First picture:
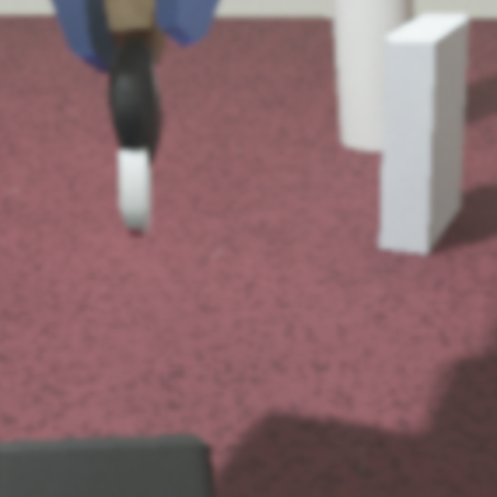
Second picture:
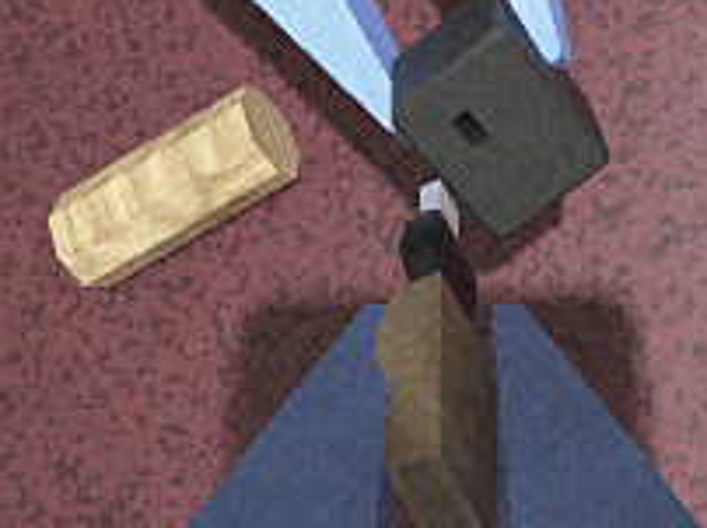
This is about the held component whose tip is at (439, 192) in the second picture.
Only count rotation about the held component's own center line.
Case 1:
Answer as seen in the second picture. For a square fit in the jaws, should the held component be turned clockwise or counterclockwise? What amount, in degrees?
26° clockwise

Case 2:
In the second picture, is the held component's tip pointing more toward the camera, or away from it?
Away

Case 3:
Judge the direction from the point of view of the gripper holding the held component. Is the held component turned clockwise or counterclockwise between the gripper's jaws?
Counterclockwise
